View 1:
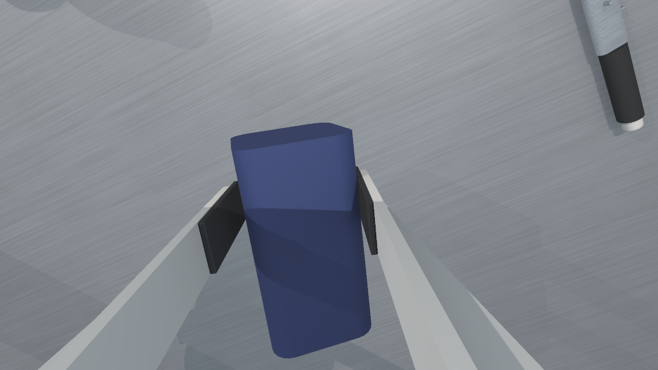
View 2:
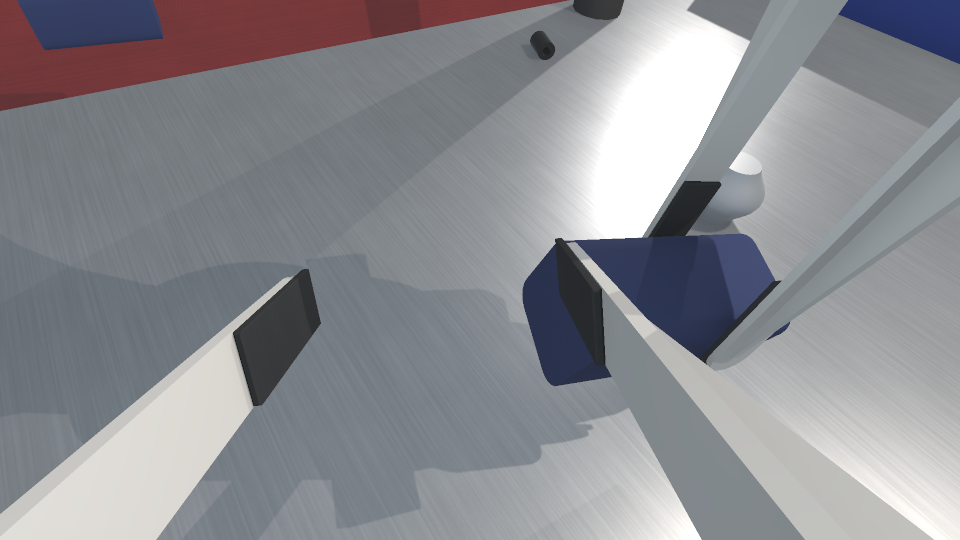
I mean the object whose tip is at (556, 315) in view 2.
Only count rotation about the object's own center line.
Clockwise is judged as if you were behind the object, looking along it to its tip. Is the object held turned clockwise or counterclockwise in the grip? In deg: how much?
counterclockwise, 14.6°

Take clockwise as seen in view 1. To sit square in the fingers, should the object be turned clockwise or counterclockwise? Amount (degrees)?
clockwise, 14.6°

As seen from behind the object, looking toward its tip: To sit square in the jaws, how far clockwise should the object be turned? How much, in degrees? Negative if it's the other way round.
14.6
